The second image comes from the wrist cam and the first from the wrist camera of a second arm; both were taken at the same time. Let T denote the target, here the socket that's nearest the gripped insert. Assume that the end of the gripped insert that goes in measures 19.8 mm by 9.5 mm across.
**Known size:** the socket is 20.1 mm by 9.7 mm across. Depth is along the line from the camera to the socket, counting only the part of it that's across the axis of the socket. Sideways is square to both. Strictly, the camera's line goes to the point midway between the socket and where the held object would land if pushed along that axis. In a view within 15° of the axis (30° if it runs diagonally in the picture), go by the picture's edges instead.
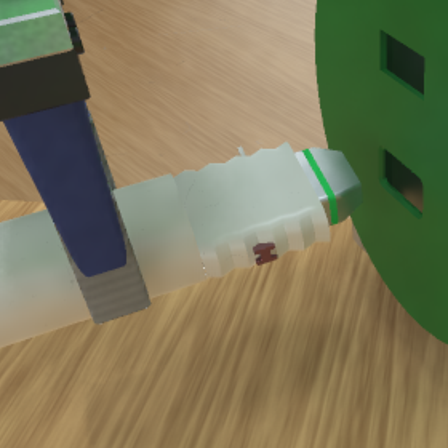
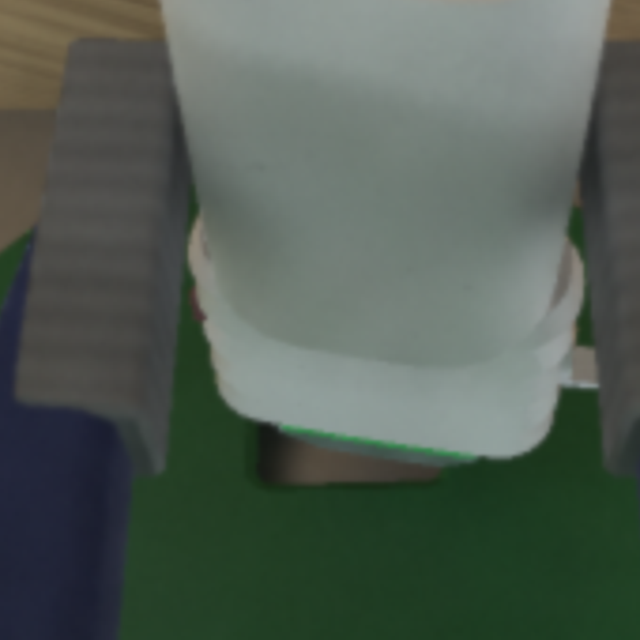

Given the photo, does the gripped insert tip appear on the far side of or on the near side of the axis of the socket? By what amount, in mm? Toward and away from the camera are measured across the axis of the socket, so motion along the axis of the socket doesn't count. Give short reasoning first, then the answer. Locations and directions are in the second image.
The second image: tip at (385, 428), socket at (346, 438)
The first image: tip at (351, 176), socket at (399, 182)
Let g be the gap along the axis, d the offset away from the second image's camera, and s the offset to the right in the second image
s ≈ 4.0 mm
In the second image it looks -1.1 mm out along the axis: 0.28 g + 0.96 d - 0.04 s = -1.1
In the first image it looks 10.9 mm out along the axis: 0.9 g + 0.04 d + 0.43 s = 10.9
Solving: g = 10.4 mm, d = -4.0 mm
Answer: Near side, 4.0 mm
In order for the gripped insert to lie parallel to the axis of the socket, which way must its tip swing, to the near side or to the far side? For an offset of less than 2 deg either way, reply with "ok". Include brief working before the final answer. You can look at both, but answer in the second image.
Tip at (385, 428)
50 mm back along its center line: (385, 182)
If it were straight, that would be at (298, 262)
The difference has a component of 34.2 px to the far side
At about 12.51 px/mm, that's 34.2 / 12.51 = 2.7 mm
Its rear end leans asin(2.7 / 50) = 3° that way, so its tip points to the near side
Answer: Far side
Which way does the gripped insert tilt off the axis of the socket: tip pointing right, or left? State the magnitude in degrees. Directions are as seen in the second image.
Left, 10 deg
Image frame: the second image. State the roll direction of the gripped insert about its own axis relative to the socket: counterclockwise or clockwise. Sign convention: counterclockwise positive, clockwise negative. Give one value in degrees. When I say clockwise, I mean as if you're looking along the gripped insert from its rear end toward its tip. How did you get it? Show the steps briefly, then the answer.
Across its tip, its midline runs from (317, 417) to (453, 438)
Matched to the socket, that would run from (316, 428) to (454, 428)
So it's rolled about 10° clockwise
Answer: -10
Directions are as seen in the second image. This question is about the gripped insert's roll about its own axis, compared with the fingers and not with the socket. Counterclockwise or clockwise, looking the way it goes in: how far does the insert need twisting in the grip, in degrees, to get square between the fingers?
counterclockwise, 10 degrees
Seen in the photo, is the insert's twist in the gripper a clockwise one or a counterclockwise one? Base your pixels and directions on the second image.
It's a clockwise twist.
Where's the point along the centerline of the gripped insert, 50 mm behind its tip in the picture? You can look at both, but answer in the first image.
(144, 240)
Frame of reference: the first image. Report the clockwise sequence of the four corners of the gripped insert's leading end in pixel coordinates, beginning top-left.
(340, 149), (361, 183), (363, 204), (342, 169)
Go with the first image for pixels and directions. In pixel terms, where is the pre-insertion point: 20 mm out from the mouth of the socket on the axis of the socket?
(325, 201)
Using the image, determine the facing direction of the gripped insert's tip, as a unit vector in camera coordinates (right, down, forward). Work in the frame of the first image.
[0.91, -0.30, 0.30]
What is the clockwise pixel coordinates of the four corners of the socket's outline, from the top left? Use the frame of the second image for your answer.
(255, 399), (439, 393), (441, 477), (253, 481)
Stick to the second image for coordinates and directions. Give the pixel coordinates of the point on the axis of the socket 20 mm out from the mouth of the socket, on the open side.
(316, 391)
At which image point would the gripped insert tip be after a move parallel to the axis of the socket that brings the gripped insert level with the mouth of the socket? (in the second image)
(397, 451)
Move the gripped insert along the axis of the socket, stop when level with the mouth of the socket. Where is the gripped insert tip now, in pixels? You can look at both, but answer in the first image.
(389, 167)
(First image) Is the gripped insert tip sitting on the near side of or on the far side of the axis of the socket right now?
Far side
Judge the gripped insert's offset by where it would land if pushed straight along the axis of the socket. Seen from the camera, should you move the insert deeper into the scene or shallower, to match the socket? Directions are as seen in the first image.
Shallower
